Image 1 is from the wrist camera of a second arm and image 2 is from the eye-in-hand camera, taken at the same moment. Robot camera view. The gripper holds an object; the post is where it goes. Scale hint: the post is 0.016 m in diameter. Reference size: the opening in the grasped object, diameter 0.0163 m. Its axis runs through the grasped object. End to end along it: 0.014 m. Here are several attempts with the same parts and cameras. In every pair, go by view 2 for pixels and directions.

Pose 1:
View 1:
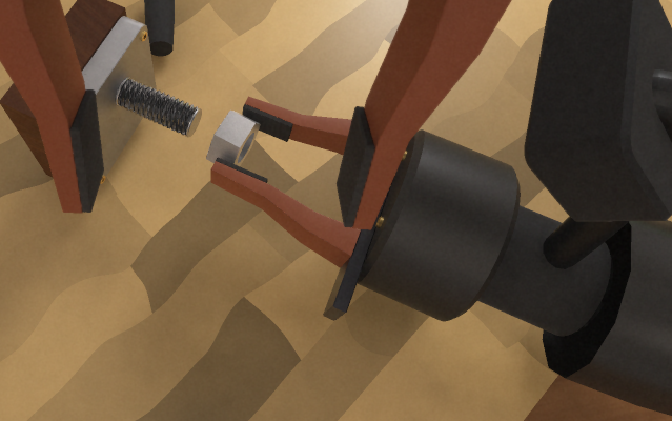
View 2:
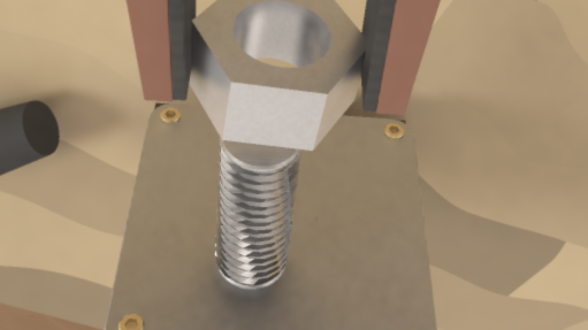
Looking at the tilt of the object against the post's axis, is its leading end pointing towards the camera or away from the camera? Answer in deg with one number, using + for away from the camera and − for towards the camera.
0.1
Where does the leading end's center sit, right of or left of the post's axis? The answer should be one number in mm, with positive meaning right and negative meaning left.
1.0
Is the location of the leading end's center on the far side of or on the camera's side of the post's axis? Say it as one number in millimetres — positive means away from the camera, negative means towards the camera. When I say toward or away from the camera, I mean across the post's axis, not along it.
-2.2
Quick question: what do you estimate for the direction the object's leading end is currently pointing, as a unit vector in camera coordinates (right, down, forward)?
[-0.16, 0.75, 0.64]

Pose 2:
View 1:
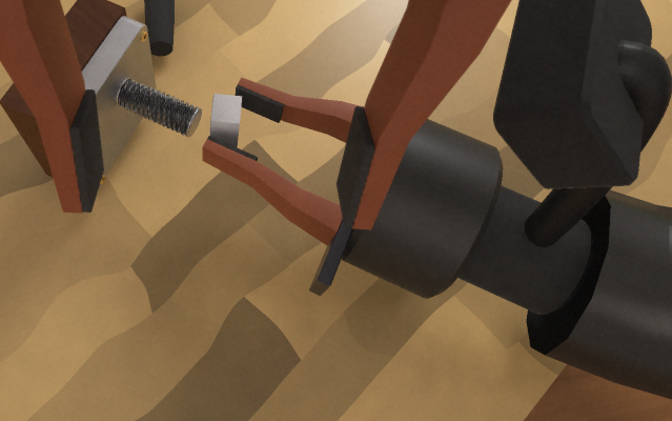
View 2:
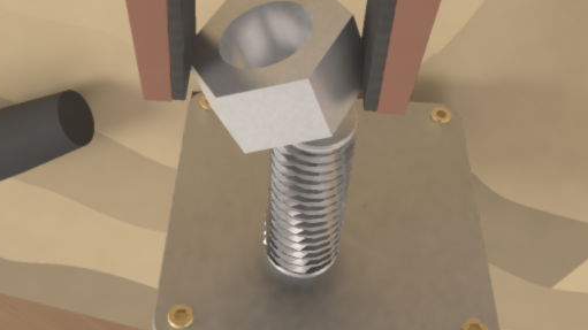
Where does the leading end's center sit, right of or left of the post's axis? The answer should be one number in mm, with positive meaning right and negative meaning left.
-4.9
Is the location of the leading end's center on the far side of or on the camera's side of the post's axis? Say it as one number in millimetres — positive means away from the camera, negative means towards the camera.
-0.6
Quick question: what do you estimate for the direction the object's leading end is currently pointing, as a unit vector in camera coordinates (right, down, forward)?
[0.29, 0.74, 0.61]

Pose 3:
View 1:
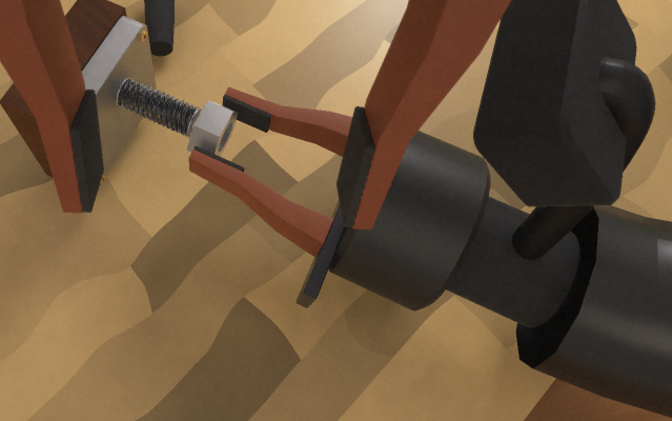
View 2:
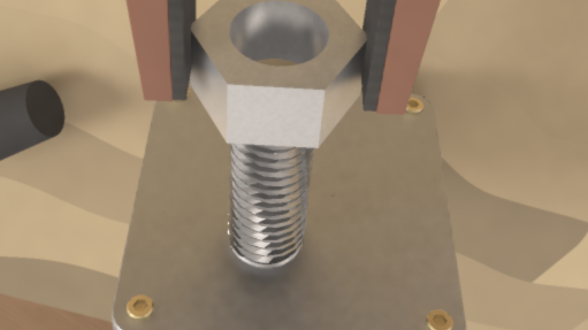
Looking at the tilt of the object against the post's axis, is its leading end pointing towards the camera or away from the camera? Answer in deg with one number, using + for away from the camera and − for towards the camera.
0.0
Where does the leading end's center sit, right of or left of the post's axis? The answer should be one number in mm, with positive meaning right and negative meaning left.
0.0
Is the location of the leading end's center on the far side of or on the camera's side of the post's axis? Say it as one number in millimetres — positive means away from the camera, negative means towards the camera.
0.0
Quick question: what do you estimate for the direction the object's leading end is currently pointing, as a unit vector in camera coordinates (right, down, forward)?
[-0.06, 0.76, 0.64]

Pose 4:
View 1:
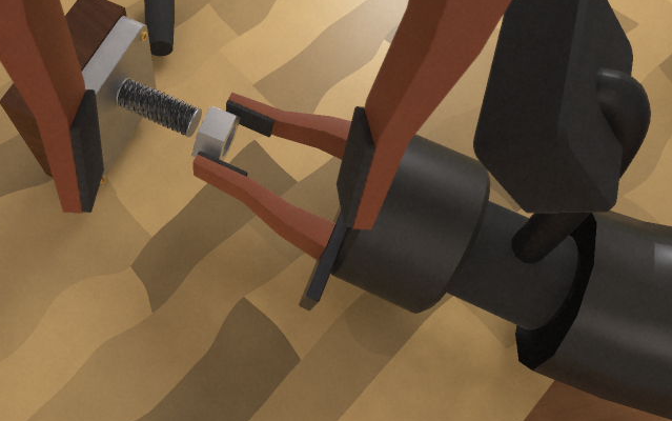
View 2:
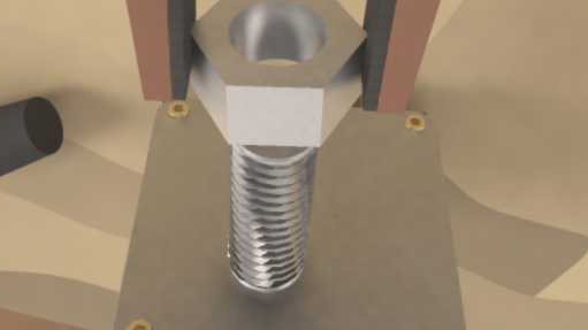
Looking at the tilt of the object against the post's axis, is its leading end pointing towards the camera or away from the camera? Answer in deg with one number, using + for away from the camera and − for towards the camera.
0.0
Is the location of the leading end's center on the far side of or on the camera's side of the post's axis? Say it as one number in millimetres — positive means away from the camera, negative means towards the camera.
4.2
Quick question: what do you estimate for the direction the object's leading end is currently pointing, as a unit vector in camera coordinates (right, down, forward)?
[-0.03, 0.77, 0.64]
